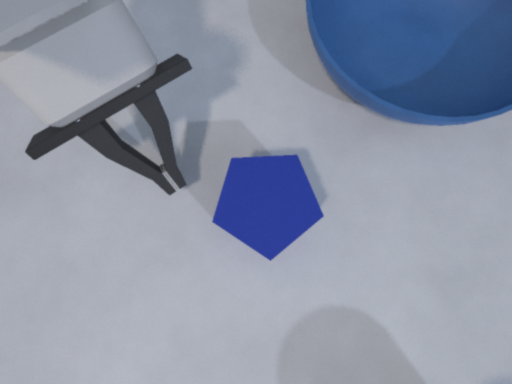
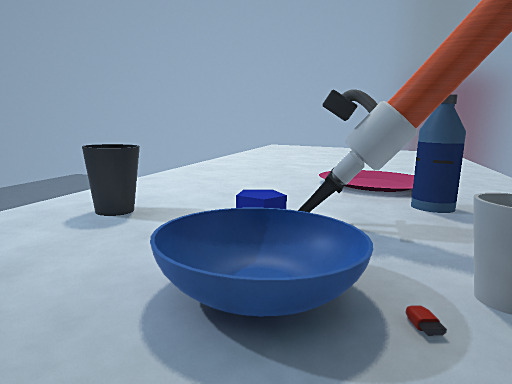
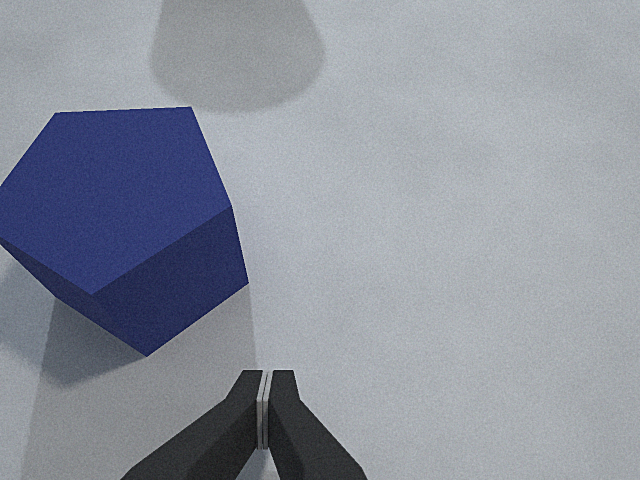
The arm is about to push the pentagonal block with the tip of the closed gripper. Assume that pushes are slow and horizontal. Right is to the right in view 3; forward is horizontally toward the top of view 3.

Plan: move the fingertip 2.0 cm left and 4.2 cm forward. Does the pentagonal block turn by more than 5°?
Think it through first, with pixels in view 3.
The push goes from [268, 392] to [212, 255].
In view 3, it goes mostly up.
The center of mass is at [136, 227]. Projected to the push's height, it's at [144, 241].
The push's line passes right of the center of mass.
Pushing up, right of the center of mass, turns it counterclockwise.
Answer: Yes.
